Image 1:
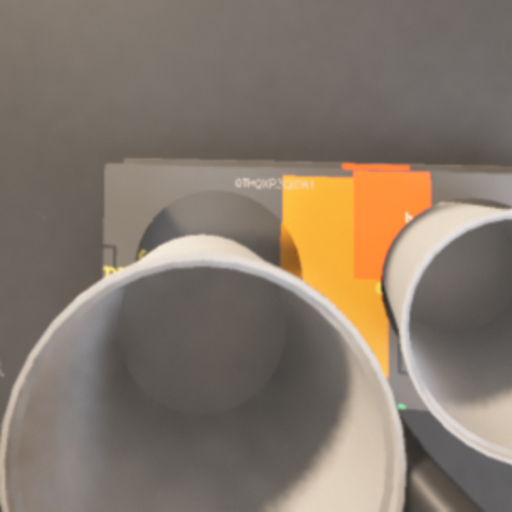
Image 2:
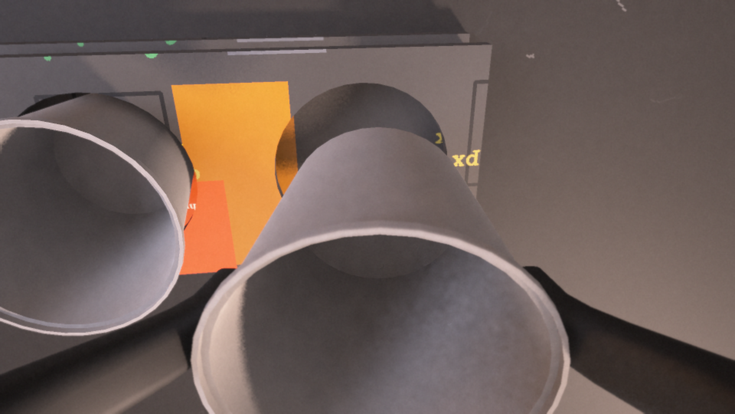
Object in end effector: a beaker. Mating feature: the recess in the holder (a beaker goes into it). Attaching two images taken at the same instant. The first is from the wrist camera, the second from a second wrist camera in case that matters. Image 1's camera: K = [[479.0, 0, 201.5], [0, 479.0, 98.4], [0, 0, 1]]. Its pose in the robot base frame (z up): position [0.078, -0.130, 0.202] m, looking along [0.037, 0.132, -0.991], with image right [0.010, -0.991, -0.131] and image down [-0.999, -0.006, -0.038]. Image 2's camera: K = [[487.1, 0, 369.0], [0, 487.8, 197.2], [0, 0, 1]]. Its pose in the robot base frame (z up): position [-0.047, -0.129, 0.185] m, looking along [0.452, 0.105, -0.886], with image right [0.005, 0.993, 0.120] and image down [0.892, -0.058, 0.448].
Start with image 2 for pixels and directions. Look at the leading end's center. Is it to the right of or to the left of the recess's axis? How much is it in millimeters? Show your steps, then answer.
Leading end at (378, 209), recess at (362, 169)
Gap along the axis ≈ 35.0 mm
Pushed straight in, it lands at (364, 162)
Its miss has a component of 3.6 px to the right
Scale that way ≈ 2.86 px/mm
Offset = 3.6 / 2.86 = 1.3 mm
So: Right, 1.3 mm
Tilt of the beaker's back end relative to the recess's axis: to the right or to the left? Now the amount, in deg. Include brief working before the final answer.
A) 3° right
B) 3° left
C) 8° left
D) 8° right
Leading end at (378, 209)
50 mm back along its center line: (379, 343)
If it were straight, that would be at (413, 331)
The difference has a component of 35.9 px to the left
At about 5.15 px/mm, that's 35.9 / 5.15 = 7.0 mm
Its back end leans asin(7.0 / 50) = 8° that way, so its leading end points to the right
So: C
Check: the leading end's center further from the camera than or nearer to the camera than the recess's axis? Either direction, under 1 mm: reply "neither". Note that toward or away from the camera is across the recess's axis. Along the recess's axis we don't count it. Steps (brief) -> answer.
Image 2: leading end at (378, 209), recess at (362, 169)
Image 1: leading end at (201, 324), recess at (216, 275)
Let g be the gap along the axis, d the offset away from image 2's camera, and s the offset to the right in image 2
s ≈ 1.3 mm
In image 2 it looks 12.2 mm out along the axis: 0.41 g + 0.91 d - 0.01 s = 12.2
In image 1 it looks 13.9 mm out along the axis: 0.32 g - 0.82 d + 0.48 s = 13.9
Solving: g = 35.2 mm, d = -2.4 mm
So: Nearer
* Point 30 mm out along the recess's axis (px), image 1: (206, 308)
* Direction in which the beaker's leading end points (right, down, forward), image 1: [0.00, 0.09, 1.00]
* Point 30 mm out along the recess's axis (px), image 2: (373, 209)
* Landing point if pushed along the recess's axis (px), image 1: (214, 282)
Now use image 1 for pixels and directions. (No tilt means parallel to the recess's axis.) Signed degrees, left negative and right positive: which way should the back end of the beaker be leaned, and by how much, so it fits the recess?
-6°
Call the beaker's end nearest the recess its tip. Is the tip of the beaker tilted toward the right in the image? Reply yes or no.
no
